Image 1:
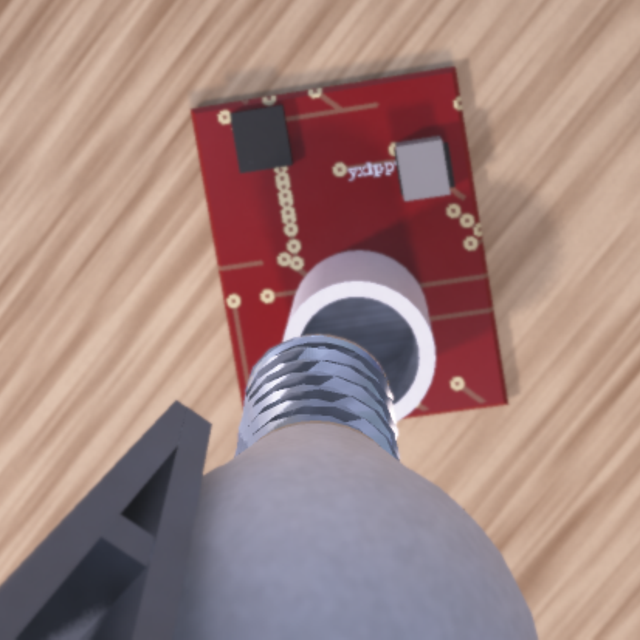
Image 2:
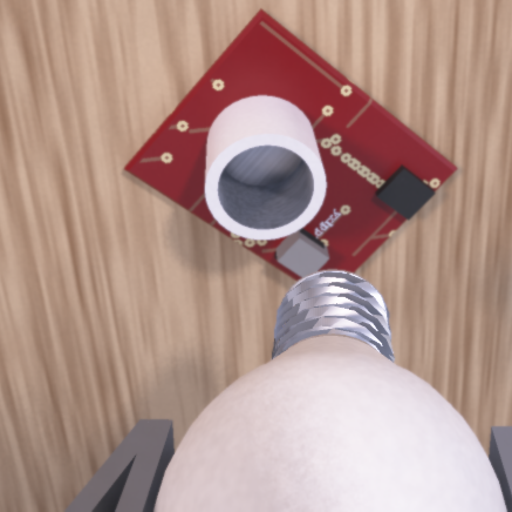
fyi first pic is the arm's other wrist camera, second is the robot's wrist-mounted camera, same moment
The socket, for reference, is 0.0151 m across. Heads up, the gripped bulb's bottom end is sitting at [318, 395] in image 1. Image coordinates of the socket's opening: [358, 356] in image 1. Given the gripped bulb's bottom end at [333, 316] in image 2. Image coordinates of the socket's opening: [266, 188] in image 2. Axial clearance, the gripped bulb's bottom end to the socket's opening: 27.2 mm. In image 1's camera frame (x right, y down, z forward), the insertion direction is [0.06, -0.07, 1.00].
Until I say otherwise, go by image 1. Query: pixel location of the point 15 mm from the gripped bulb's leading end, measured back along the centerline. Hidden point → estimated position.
[316, 508]
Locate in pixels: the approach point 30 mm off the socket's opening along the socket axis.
[353, 477]
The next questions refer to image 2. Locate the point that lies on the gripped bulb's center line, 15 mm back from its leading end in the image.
[331, 401]
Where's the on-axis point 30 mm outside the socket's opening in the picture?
[281, 318]
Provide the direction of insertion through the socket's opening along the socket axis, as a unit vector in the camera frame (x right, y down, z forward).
[-0.14, -0.38, 0.92]
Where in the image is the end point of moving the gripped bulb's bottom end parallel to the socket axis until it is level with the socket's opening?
[308, 201]
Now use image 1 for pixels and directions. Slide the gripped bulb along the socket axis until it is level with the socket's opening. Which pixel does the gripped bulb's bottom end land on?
[331, 305]
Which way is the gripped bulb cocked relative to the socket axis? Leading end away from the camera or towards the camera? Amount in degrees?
towards, 11 degrees
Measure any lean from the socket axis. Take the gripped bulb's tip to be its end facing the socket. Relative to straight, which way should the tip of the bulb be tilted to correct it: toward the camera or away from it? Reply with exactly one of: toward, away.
away
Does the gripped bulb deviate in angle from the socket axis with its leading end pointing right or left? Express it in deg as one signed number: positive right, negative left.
-3
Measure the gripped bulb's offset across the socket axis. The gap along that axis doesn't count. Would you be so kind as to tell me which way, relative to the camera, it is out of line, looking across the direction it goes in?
Toward the camera
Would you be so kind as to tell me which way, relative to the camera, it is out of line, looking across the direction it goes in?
Toward the camera
